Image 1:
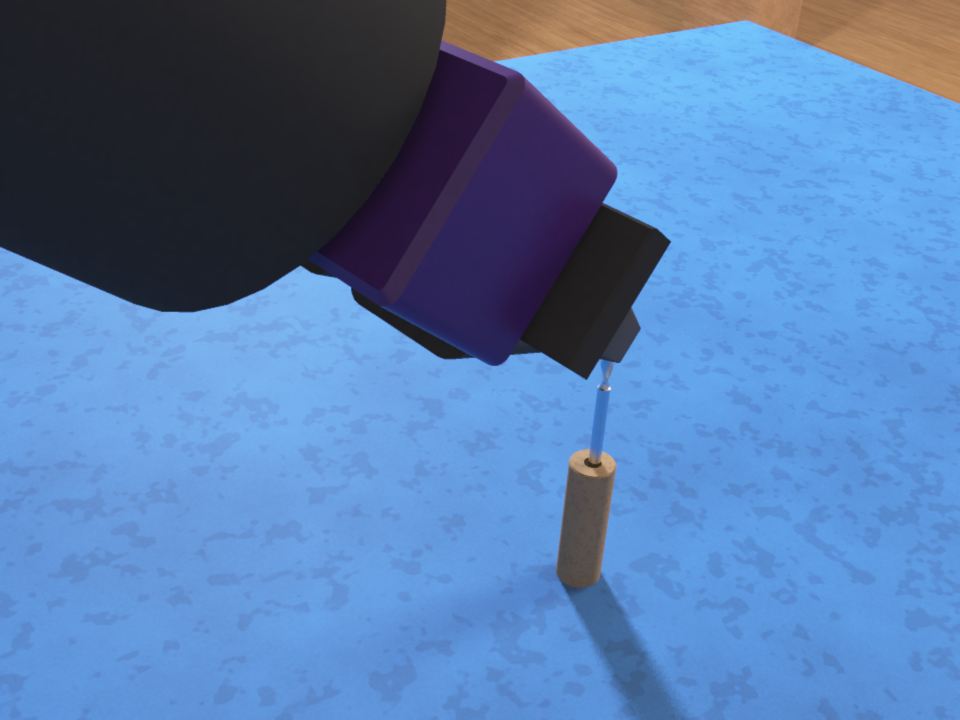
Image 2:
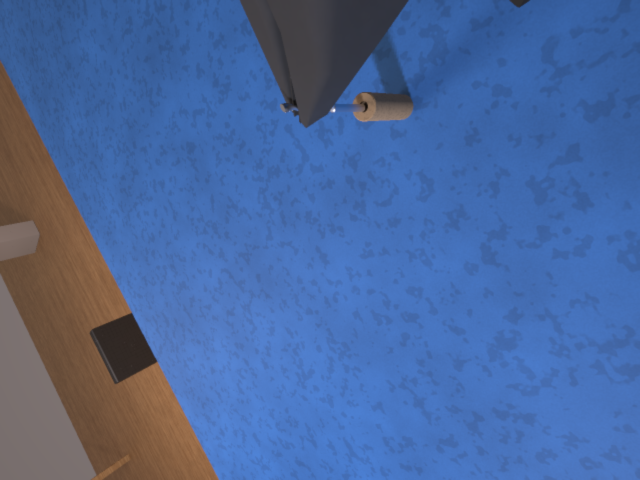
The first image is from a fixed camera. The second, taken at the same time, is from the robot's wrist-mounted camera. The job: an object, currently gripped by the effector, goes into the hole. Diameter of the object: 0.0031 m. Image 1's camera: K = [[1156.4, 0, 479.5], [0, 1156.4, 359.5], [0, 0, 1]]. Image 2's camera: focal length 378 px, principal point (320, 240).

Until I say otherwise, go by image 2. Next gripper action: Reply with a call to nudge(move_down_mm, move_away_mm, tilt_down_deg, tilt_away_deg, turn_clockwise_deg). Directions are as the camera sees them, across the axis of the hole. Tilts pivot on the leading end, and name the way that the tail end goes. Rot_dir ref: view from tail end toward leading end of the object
nudge(-0.5, -0.4, 0, 0, 0)
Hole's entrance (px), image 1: (592, 462)
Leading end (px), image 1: (594, 461)
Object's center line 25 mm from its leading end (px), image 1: (605, 376)
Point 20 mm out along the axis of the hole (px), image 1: (601, 395)
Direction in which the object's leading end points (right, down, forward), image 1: [-0.05, 0.84, 0.54]
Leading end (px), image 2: (362, 107)
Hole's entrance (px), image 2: (363, 106)
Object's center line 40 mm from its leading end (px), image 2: (301, 108)
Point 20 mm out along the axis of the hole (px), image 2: (336, 106)
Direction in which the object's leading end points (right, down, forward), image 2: [0.60, -0.26, 0.75]
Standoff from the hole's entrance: 0.2 mm
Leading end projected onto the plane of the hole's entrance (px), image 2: (362, 107)
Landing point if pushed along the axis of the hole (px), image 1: (594, 461)
